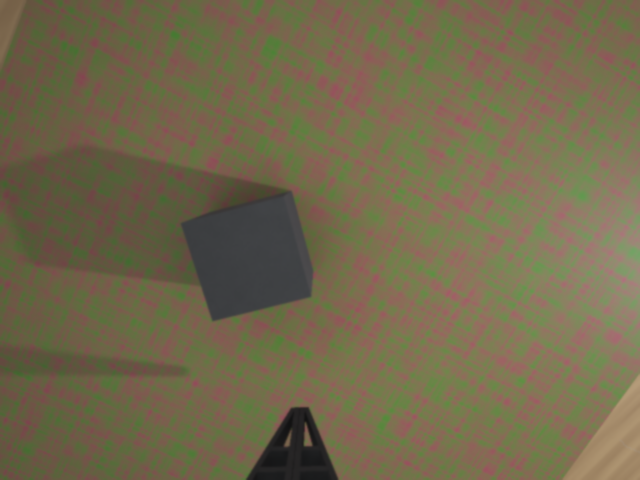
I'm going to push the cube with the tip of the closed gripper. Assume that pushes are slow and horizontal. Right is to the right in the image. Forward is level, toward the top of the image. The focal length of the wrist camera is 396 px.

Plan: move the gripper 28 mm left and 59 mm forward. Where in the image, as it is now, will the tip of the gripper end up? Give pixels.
(228, 279)

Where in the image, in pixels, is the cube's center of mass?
(255, 250)

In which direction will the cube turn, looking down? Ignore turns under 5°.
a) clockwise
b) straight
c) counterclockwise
a

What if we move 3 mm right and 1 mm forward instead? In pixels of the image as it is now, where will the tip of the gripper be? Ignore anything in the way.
(306, 409)

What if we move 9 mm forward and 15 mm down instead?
(301, 375)
